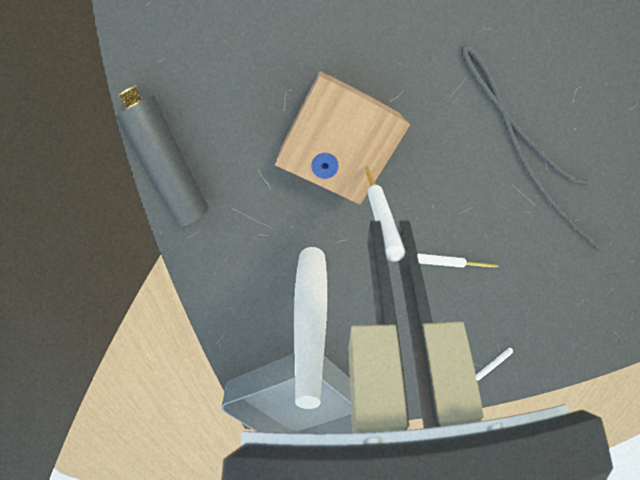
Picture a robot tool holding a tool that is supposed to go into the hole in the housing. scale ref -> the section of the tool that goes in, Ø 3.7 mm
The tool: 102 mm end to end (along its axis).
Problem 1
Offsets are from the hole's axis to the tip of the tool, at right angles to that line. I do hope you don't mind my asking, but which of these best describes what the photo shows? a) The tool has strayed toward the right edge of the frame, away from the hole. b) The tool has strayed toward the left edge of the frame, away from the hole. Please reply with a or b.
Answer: a

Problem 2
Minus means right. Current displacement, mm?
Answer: -26.4 mm
